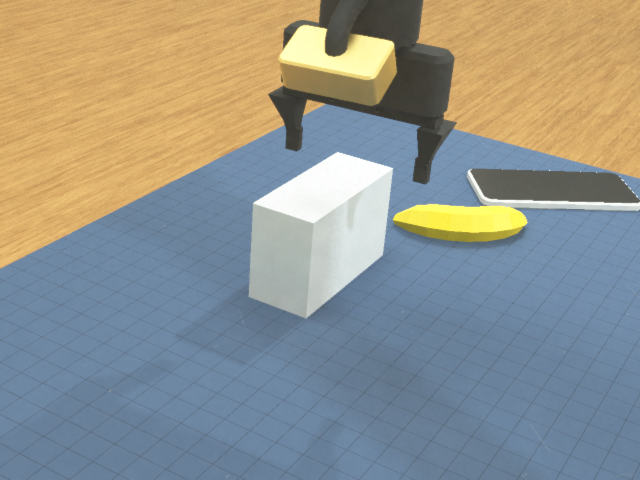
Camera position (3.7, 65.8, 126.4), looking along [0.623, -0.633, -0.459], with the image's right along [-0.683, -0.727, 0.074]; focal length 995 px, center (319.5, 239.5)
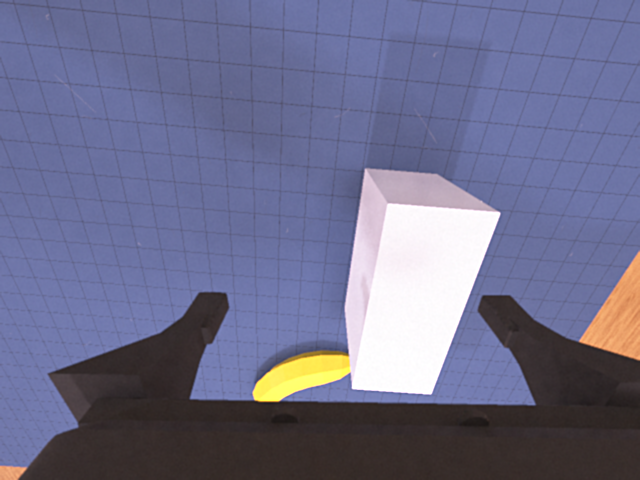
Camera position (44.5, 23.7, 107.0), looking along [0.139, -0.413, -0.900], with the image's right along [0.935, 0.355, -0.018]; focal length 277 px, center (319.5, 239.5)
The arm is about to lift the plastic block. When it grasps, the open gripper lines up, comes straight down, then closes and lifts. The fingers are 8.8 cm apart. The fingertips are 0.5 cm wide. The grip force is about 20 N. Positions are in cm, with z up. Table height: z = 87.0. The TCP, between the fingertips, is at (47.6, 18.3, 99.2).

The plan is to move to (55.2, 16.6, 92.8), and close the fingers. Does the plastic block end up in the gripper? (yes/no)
no

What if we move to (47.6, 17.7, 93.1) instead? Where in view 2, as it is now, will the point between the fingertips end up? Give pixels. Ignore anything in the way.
(338, 240)

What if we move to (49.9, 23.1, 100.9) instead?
(529, 224)

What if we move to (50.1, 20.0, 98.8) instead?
(435, 279)

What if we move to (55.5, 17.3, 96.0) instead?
(481, 322)
